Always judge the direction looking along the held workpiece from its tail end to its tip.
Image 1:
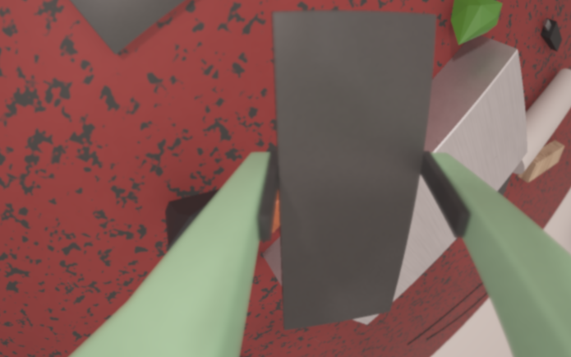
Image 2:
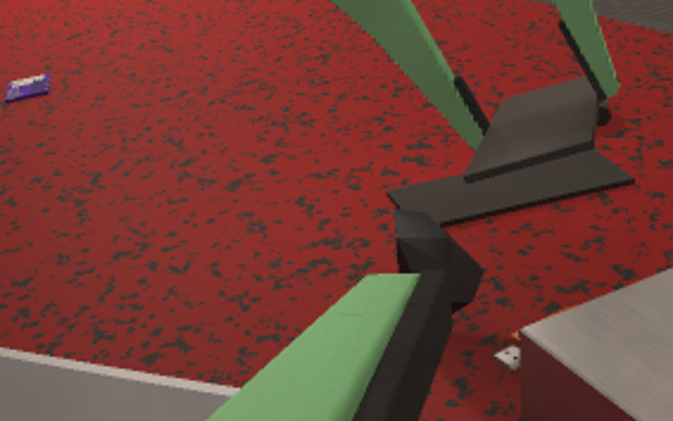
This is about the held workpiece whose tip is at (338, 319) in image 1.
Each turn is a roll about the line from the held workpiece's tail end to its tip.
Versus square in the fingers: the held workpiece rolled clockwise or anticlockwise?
Anticlockwise
